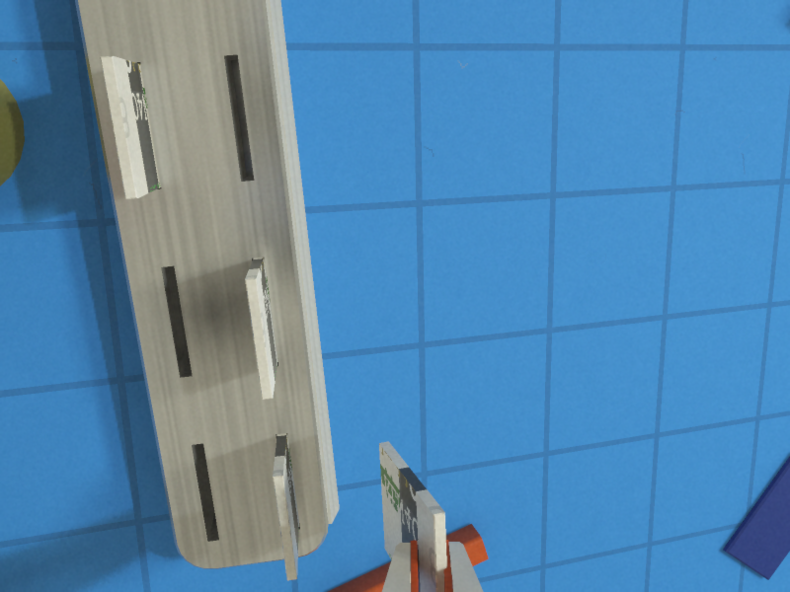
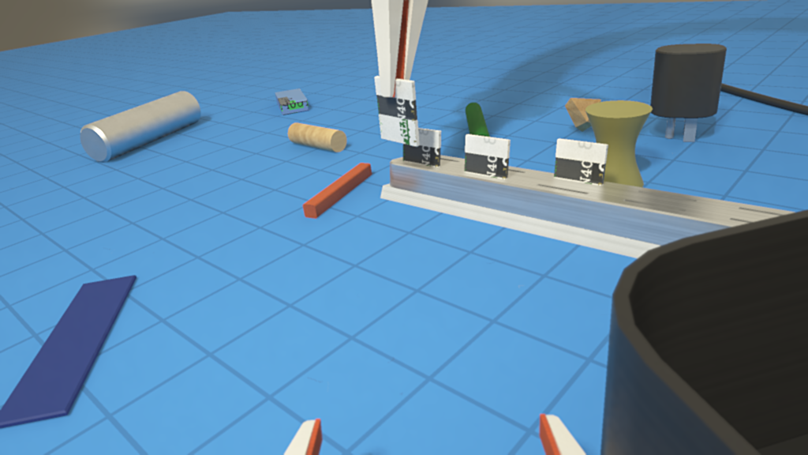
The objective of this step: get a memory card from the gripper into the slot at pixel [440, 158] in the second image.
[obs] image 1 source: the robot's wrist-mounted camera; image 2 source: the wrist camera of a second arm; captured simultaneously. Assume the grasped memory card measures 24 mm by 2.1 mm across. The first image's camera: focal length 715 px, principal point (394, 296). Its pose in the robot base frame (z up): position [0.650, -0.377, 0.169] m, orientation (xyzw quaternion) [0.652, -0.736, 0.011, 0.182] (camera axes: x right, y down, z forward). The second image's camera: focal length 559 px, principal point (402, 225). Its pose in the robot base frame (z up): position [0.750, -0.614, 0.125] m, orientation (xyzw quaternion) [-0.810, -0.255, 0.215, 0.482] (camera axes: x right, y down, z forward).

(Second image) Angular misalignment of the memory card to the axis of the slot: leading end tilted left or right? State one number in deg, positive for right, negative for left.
5
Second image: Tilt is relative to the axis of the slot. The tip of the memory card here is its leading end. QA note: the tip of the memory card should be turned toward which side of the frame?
Left
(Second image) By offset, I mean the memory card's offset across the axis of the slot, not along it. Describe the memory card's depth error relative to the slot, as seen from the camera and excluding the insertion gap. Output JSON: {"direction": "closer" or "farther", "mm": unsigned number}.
{"direction": "closer", "mm": 33.4}
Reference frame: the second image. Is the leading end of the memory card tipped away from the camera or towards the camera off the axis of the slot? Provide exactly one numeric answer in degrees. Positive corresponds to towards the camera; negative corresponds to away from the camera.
-11
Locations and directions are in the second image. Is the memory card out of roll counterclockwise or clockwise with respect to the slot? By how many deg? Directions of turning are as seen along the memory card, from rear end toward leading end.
clockwise, 3 degrees
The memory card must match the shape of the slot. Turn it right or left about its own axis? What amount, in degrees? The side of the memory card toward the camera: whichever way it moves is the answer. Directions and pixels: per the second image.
right, 3 degrees
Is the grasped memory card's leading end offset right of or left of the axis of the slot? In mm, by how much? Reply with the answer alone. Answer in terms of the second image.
left, 22.1 mm
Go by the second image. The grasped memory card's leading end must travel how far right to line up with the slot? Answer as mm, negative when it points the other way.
22.1
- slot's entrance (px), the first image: (205, 493)
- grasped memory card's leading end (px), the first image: (386, 495)
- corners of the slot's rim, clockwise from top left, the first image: (191, 444), (203, 443), (219, 540), (207, 541)
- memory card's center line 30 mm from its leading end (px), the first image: (437, 572)
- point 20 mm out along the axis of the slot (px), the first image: (191, 544)
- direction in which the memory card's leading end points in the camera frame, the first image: [-0.30, -0.18, 0.94]
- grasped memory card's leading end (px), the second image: (400, 141)
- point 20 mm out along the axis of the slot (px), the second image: (441, 123)
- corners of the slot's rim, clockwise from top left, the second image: (422, 156), (425, 155), (460, 161), (457, 162)
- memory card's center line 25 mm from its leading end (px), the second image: (395, 93)
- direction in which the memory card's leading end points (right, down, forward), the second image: [0.09, 0.87, 0.48]
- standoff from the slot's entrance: 15.3 mm
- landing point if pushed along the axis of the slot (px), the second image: (399, 171)
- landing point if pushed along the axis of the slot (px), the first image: (379, 461)
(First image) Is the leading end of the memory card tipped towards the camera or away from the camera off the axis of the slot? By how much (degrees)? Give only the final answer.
away, 4 degrees
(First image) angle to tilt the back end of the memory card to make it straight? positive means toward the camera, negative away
-4°
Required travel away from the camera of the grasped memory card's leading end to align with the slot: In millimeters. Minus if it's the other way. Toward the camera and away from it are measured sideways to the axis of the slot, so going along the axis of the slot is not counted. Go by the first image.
8.8
